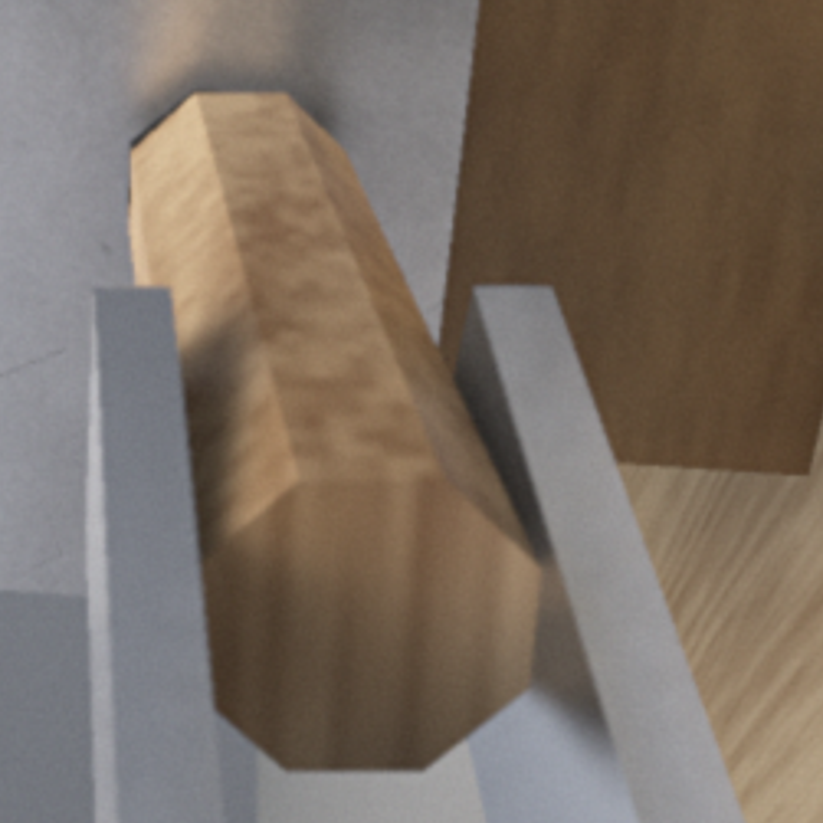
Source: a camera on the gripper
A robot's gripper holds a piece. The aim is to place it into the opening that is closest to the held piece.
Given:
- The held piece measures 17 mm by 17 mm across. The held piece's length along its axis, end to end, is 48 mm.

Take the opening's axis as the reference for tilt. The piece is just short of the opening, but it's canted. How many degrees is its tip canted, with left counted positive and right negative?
+5.9°
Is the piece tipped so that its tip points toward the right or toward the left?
Its tip points toward the left.
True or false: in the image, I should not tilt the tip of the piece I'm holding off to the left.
True
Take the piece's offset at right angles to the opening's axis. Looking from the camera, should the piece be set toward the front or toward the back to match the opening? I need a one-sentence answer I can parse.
It should be set toward the back.
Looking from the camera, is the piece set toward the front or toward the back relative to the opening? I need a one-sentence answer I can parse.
It is set toward the front.
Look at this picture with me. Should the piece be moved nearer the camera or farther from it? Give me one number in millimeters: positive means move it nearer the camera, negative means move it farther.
-1 mm
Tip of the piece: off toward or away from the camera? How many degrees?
Away, 6.3°
